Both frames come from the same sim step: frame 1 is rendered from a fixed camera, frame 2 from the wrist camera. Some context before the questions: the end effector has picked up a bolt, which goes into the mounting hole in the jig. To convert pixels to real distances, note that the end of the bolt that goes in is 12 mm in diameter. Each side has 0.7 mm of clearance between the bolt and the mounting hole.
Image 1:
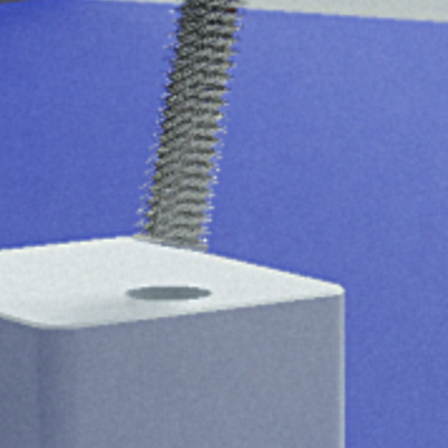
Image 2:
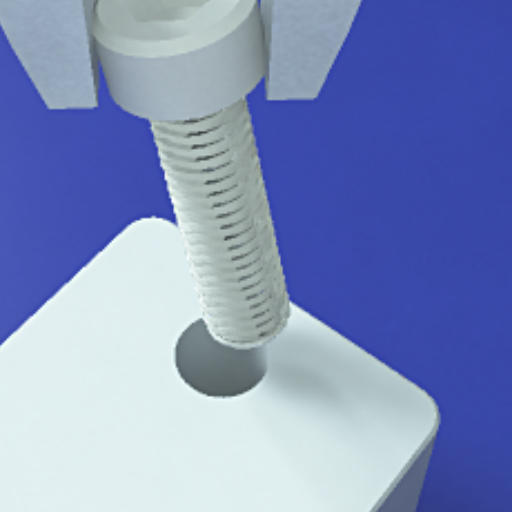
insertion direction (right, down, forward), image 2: [0.03, 0.66, 0.75]
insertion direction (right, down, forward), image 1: [0.00, 0.97, 0.23]
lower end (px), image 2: (247, 316)
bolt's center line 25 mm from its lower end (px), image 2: (216, 185)
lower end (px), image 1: (169, 246)
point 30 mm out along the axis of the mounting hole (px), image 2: (221, 226)
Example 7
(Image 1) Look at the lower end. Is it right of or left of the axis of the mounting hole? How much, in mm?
0 mm
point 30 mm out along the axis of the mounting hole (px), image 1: (166, 95)
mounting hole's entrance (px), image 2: (222, 354)
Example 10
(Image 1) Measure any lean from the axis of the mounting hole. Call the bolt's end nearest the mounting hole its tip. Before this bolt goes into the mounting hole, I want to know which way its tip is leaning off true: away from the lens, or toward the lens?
Toward the lens
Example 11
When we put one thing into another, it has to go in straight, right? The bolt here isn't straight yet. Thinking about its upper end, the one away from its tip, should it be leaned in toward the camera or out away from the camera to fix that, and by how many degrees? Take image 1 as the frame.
In toward the camera, 7 degrees.
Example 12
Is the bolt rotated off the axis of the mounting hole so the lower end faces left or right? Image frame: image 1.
left
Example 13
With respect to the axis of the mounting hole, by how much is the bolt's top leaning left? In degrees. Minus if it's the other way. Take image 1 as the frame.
-10
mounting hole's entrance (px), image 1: (168, 293)
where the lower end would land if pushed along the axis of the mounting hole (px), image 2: (247, 346)
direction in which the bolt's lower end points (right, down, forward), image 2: [0.19, 0.75, 0.64]
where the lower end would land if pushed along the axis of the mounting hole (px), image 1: (169, 297)
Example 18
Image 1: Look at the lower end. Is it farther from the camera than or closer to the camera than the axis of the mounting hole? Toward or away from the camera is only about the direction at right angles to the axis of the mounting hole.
closer
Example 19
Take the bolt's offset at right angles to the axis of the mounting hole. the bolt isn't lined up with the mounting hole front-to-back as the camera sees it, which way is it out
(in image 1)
forward, toward the camera
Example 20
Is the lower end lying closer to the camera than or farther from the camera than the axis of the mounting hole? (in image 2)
farther
